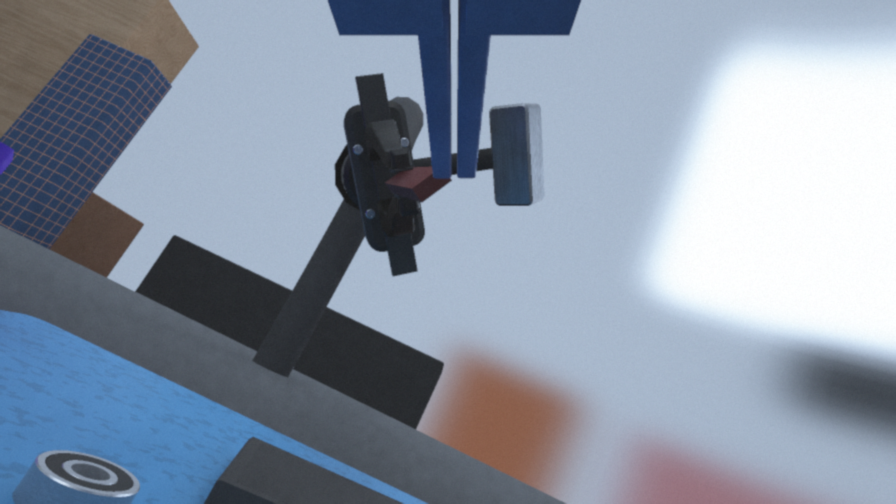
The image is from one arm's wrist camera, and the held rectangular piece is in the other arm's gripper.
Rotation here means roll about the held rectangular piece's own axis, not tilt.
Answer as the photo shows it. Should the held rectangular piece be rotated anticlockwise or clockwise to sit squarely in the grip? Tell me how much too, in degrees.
26° clockwise

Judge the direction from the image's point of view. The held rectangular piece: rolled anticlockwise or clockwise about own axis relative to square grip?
anticlockwise

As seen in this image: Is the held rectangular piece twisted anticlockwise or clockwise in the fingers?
anticlockwise

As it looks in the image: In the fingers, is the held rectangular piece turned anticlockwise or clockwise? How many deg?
26° anticlockwise
